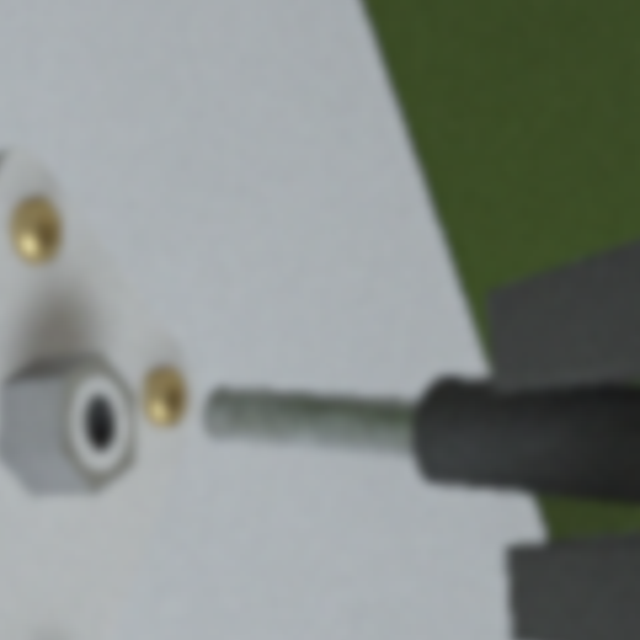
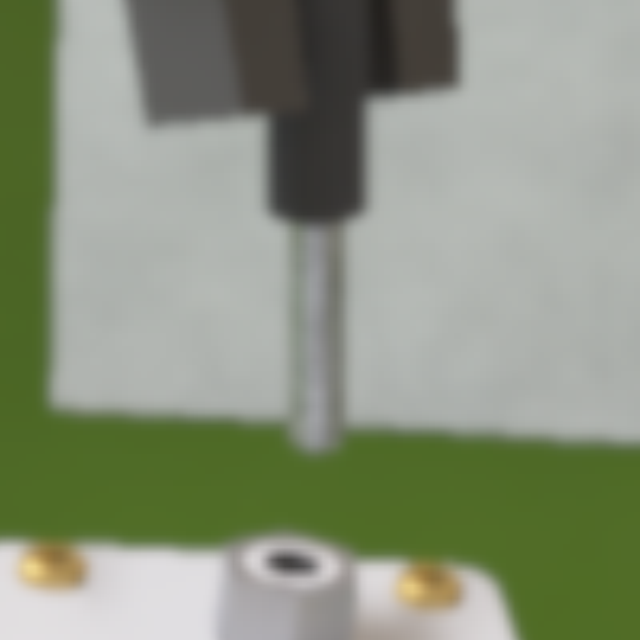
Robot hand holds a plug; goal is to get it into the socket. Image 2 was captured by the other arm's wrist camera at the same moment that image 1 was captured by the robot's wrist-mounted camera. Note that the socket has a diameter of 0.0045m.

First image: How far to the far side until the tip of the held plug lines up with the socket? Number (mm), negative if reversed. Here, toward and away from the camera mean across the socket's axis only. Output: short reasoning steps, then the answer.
The first image: tip at [213, 412], socket at [99, 423]
The second image: tip at [317, 443], socket at [292, 564]
Let g be the gap along the axis, d the offset away from the first image's camera, and s the offset downward in the first image
s ≈ -0.3 mm
In the first image it looks 8.0 mm out along the axis: 0.81 g + 0.59 d = 8.0
In the second image it looks 8.6 mm out along the axis: 0.91 g - 0.27 d - 0.3 s = 8.6
Solving: g = 9.5 mm, d = 0.5 mm
Answer: -0.5
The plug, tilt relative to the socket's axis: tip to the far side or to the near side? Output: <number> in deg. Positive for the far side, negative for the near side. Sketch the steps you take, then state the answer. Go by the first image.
If it were straight, the plug would be seen about 57° from end-on
It's seen about 53° from end-on
Its tail end leans 57 - 53 = 4° to the near side, so its tip points to the far side
Answer: +4
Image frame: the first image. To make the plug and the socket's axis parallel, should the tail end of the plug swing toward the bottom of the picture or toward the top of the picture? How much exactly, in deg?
6° up
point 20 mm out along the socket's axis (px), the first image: [344, 408]
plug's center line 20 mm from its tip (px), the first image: [469, 432]
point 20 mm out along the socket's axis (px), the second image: [330, 305]
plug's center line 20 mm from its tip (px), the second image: [317, 181]
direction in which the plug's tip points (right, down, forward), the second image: [-0.04, 0.97, 0.24]
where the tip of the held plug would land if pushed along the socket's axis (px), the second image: [299, 565]
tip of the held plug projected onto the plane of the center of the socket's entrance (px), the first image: [103, 419]
